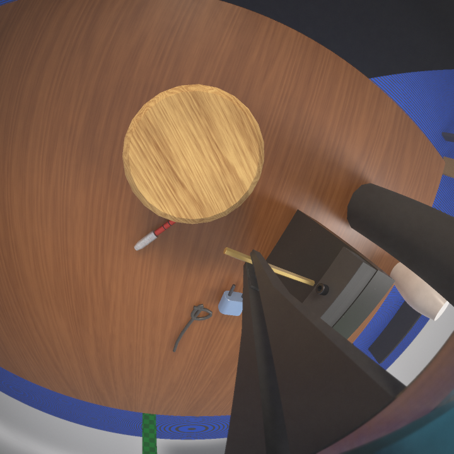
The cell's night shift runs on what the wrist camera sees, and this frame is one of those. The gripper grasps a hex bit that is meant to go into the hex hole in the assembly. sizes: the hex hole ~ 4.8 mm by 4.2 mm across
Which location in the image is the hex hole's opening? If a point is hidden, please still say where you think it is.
(319, 288)
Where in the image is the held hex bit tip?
(312, 283)
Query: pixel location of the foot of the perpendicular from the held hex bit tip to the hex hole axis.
(317, 287)
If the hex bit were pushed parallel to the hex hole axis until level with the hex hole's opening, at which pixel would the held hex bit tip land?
(315, 284)
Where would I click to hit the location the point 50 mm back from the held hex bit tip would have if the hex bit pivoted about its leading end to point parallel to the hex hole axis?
(259, 263)
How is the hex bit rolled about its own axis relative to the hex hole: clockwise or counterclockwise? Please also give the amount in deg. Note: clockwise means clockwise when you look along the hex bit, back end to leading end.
Hard to tell from this view: somewhere between 4° clockwise and 48° counterclockwise. I'd look again from closer, or from another side.
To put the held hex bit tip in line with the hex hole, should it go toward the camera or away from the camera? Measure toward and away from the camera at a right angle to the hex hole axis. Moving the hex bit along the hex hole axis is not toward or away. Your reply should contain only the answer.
toward
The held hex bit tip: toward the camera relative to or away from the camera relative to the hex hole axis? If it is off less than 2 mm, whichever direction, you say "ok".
away
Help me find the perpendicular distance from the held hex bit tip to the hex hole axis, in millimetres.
5.9 mm
